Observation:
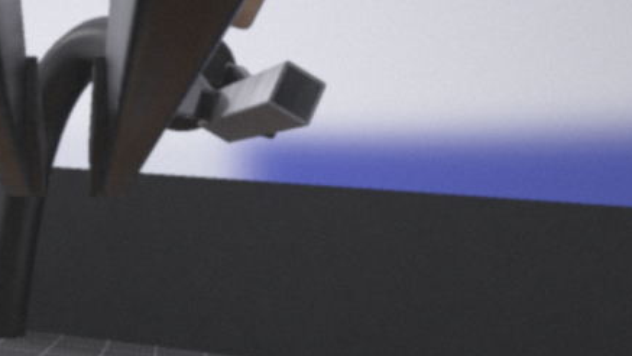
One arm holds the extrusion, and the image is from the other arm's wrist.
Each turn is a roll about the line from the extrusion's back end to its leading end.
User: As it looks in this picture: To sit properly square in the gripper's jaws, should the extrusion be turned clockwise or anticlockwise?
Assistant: anticlockwise
